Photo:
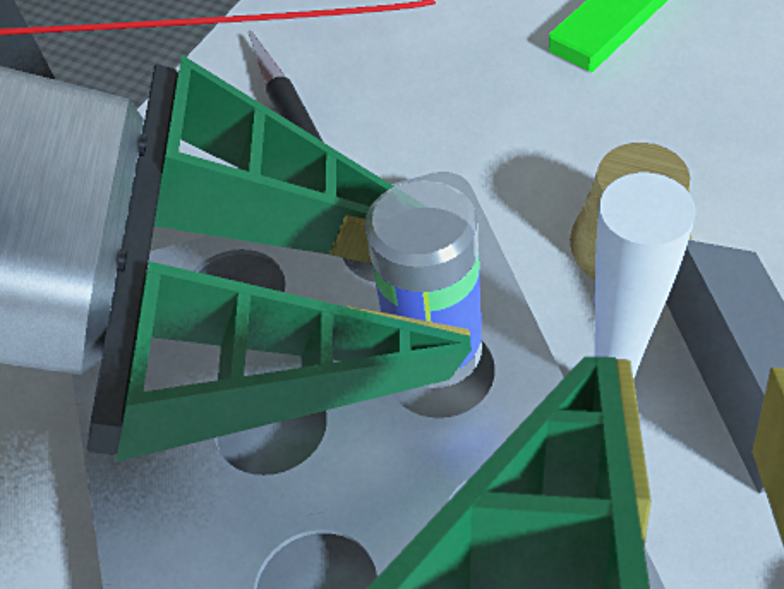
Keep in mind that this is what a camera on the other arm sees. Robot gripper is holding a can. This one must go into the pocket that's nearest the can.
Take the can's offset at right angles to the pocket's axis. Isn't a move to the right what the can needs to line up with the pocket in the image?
Yes
